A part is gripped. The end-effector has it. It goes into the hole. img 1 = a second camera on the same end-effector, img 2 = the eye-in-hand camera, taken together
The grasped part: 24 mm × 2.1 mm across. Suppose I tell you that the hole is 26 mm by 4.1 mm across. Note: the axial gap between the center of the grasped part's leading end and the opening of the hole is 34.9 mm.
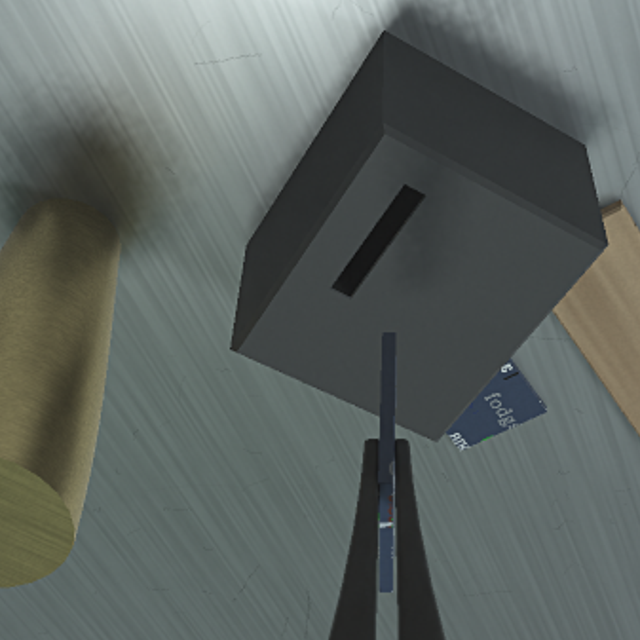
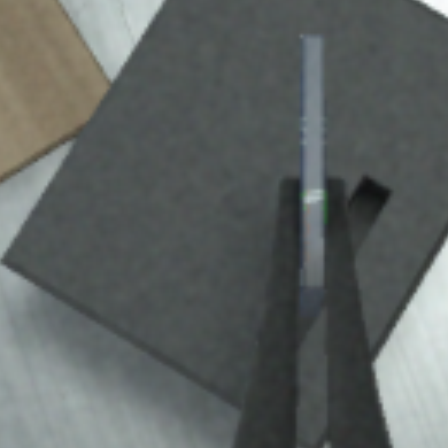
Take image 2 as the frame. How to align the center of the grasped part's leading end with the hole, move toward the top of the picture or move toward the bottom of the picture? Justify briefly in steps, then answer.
Leading end at (308,207), hole at (326,269)
Gap along the axis ≈ 34.9 mm
Pushed straight in, it lands at (308,235)
Its miss has a component of 34.2 px toward the top of the picture
Scale that way ≈ 7.8 px/mm
Offset = 34.2 / 7.8 = 4.4 mm
Answer: Down
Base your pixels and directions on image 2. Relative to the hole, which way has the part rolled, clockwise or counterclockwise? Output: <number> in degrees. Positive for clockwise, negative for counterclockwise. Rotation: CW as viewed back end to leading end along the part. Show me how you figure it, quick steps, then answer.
Across its leading end, its midline runs from (299,207) to (318,207)
Matched to the hole, that would run from (300,202) to (316,212)
So it's rolled about 31° counterclockwise
Answer: -31
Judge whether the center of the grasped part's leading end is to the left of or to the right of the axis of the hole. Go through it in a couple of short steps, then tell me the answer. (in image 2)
Leading end at (308,207), hole at (326,269)
Gap along the axis ≈ 34.9 mm
Pushed straight in, it lands at (308,235)
Its miss has a component of 18.5 px left
Scale that way ≈ 7.8 px/mm
Offset = 18.5 / 7.8 = 2.4 mm
Answer: Left
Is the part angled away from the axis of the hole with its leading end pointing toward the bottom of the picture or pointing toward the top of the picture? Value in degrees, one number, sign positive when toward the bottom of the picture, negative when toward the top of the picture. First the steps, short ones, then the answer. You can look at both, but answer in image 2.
Leading end at (308,207)
30 mm back along its center line: (313,163)
If it were straight, that would be at (309,174)
The difference has a component of 10.8 px toward the top of the picture
At about 10.56 px/mm, that's 10.8 / 10.56 = 1.0 mm
Its back end leans asin(1.0 / 30) = 2° that way, so its leading end points toward the bottom of the picture
Answer: 2
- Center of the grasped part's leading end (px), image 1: (389,388)
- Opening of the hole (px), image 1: (376,243)
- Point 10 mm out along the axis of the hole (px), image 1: (375,276)
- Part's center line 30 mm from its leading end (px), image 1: (386,530)
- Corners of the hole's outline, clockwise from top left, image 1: (404,185), (424,195), (350,297), (330,288)
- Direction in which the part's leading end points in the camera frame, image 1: [0.02, -0.68, 0.73]
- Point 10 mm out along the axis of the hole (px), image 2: (327,264)
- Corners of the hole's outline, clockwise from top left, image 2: (365,175), (392,191), (287,366), (260,349)
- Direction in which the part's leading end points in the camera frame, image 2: [-0.02, 0.19, 0.98]
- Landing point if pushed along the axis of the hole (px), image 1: (389,263)
